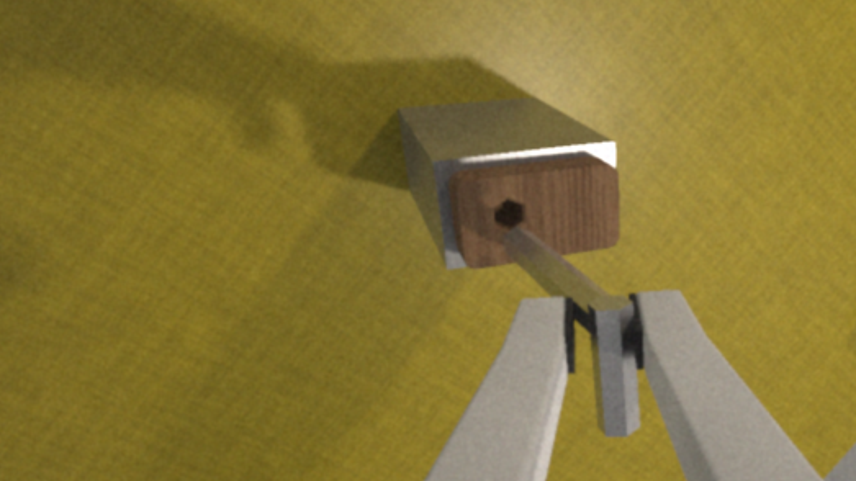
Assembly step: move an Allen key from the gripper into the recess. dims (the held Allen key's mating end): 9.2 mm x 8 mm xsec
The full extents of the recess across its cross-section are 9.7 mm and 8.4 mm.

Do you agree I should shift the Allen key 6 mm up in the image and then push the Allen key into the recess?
Not yet. Tilt the Allen key's rear end 4.8° down in the image, pivoting on its tip. Then make that move, and guide it straight in.
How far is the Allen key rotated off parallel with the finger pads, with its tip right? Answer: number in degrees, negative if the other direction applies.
-20.4
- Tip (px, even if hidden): [517, 241]
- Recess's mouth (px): [509, 215]
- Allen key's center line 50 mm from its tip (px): [578, 294]
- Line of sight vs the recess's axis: 22.1°
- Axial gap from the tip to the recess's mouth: 6 mm
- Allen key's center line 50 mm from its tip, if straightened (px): [572, 312]
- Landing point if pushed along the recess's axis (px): [511, 234]
